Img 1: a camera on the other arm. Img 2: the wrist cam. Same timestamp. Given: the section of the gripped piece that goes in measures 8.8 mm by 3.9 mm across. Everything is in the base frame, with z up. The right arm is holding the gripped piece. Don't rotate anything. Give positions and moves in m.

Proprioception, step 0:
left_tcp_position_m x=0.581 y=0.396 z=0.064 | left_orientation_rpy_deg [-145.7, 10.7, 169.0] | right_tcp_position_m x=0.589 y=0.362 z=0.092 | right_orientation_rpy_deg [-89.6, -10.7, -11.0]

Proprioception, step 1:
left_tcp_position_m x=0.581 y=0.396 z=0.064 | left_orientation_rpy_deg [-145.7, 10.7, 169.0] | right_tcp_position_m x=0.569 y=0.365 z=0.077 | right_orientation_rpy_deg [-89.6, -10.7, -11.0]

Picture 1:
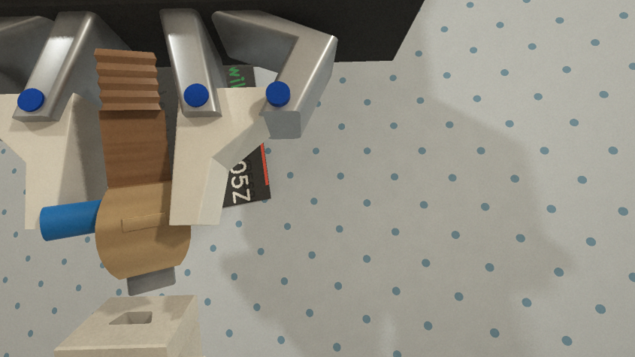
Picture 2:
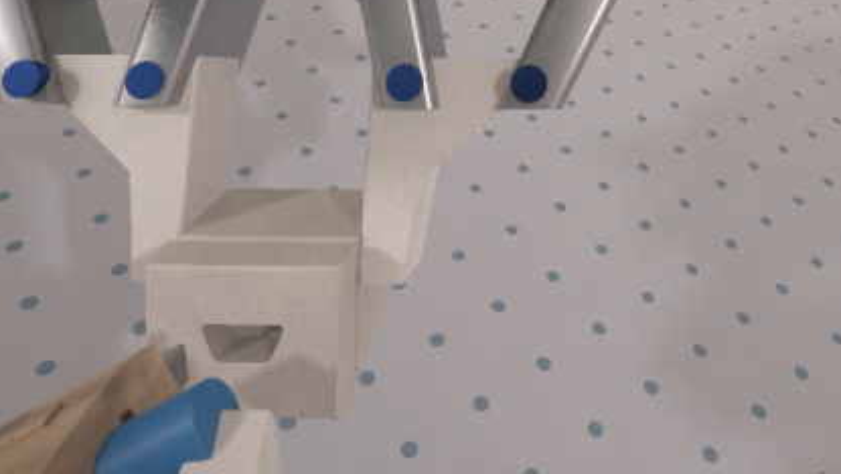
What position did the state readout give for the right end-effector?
x=0.569 y=0.365 z=0.077
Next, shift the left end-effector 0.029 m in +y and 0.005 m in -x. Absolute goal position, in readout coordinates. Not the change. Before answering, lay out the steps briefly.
Now at x=0.581 y=0.396 z=0.064
Move by x=-0.005 y=0.029 z=0.000
x: 0.581 - 0.005 = 0.576
y: 0.396 + 0.029 = 0.425
z: 0.064 + 0.000 = 0.064
Answer: x=0.576 y=0.425 z=0.064
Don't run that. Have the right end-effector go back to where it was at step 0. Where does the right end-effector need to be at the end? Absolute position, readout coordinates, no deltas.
x=0.589 y=0.362 z=0.092
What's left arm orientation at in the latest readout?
[-145.7, 10.7, 169.0]
